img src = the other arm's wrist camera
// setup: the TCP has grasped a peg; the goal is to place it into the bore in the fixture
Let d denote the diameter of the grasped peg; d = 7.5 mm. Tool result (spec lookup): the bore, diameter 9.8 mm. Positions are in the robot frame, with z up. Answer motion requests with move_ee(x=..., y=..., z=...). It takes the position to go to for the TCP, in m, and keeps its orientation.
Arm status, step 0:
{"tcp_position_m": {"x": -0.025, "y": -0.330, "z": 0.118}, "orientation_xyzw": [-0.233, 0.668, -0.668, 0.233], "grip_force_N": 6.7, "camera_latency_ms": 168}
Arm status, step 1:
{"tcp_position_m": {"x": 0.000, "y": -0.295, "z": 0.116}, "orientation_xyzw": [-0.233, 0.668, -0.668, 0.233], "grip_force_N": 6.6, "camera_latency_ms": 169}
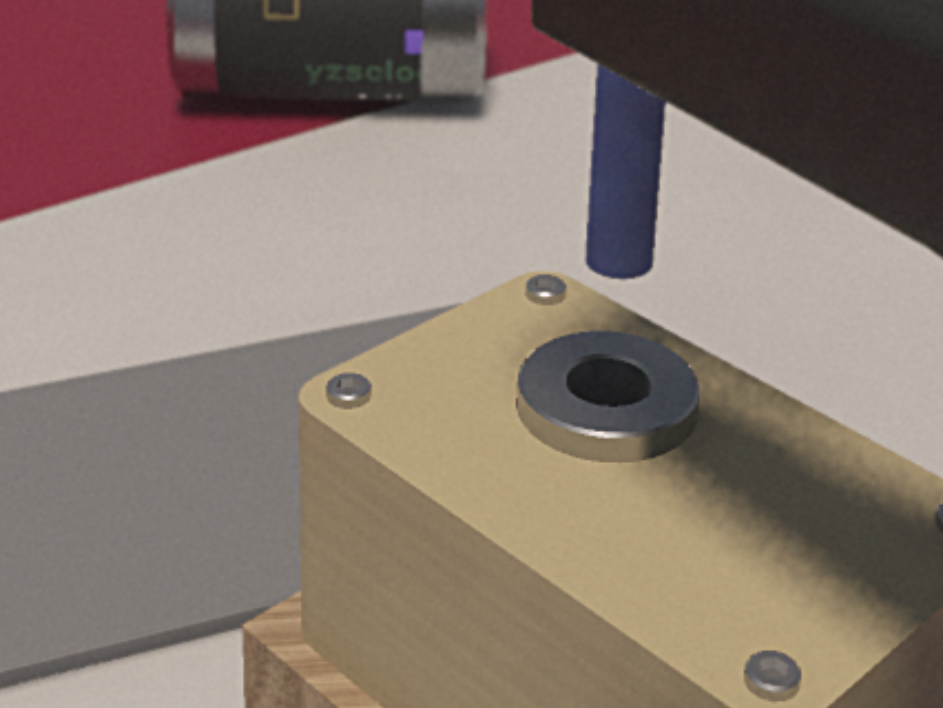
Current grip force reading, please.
6.6 N
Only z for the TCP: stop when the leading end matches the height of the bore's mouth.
move_ee(x=0.000, y=-0.295, z=0.098)
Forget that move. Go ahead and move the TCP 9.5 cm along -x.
move_ee(x=-0.095, y=-0.295, z=0.116)
